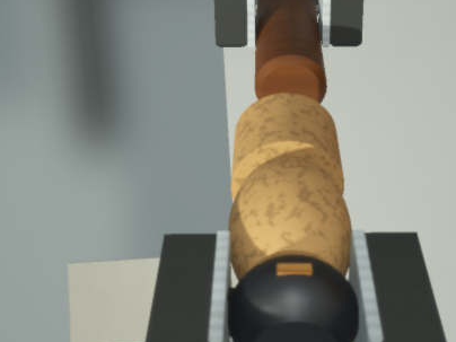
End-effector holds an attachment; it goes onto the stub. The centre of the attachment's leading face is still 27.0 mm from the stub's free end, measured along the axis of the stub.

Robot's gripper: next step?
Shift the attachment 2 mm to the right and 3 mm away from the viewer. Then slide it straight on.
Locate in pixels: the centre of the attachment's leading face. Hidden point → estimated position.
[285, 136]
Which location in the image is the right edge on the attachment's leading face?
[336, 133]
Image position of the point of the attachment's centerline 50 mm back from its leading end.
[292, 286]
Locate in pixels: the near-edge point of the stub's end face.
[289, 64]
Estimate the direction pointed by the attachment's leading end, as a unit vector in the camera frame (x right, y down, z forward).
[-0.02, -0.53, 0.85]
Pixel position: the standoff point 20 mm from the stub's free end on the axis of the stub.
[293, 130]
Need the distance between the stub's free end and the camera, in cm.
19.9 cm
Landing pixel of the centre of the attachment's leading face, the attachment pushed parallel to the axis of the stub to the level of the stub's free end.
[283, 82]
